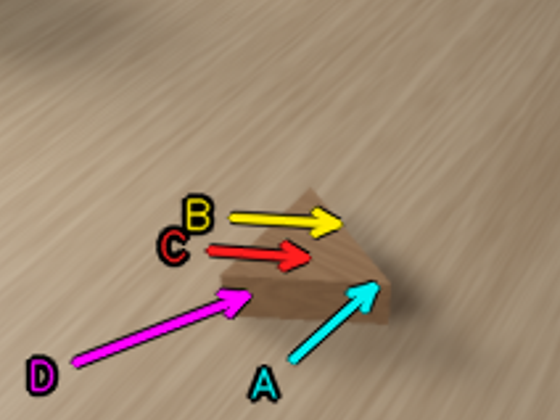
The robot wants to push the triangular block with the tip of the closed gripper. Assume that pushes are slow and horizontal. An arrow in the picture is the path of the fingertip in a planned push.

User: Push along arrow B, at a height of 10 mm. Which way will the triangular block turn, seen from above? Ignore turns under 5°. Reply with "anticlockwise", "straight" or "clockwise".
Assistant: clockwise
